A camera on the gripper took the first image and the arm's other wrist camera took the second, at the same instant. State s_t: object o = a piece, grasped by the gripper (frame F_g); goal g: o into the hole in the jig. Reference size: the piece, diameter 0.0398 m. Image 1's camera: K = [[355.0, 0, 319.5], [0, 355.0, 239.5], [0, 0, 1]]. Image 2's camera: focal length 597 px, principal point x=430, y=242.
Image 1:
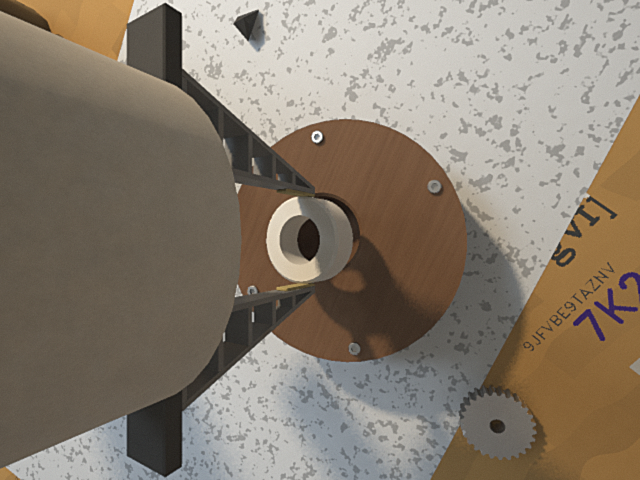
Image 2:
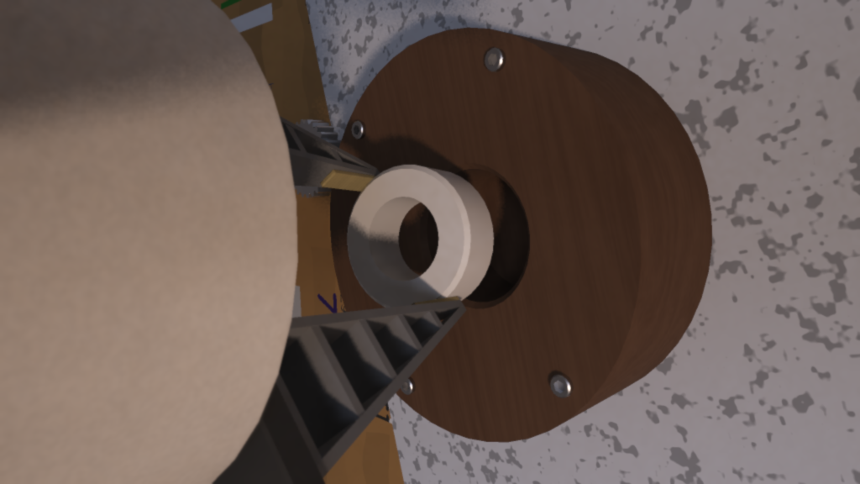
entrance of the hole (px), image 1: x=321, y=234
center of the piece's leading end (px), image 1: x=316, y=239
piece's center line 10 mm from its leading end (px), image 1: x=304, y=239
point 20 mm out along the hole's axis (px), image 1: x=309, y=236
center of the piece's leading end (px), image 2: x=430, y=239
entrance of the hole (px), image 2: x=470, y=236
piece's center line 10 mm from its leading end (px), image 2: x=411, y=238
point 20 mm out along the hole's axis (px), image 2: x=422, y=243
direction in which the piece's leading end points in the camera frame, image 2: [0.52, 0.00, 0.85]
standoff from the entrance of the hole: 14 mm
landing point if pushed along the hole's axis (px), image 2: x=464, y=234
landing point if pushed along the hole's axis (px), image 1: x=324, y=238
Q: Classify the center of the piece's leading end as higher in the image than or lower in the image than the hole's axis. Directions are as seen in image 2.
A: higher
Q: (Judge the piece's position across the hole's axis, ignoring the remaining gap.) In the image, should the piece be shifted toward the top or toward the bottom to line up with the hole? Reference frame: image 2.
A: Toward the bottom
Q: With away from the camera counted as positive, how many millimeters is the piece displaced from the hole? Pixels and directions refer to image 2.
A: 2 mm
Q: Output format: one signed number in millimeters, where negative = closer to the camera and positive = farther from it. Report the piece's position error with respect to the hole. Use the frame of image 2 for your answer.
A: 2
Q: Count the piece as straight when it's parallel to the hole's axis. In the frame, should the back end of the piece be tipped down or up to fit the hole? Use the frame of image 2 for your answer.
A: down
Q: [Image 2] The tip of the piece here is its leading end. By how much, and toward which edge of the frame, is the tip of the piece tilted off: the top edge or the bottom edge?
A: 4° toward the bottom edge
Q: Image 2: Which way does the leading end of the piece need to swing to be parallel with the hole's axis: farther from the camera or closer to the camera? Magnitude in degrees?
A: closer, 15°
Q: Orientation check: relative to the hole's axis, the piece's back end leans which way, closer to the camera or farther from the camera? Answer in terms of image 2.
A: closer
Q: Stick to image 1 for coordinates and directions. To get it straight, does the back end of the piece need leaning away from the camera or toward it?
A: Toward the camera
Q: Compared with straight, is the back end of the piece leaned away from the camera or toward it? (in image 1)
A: Away from the camera
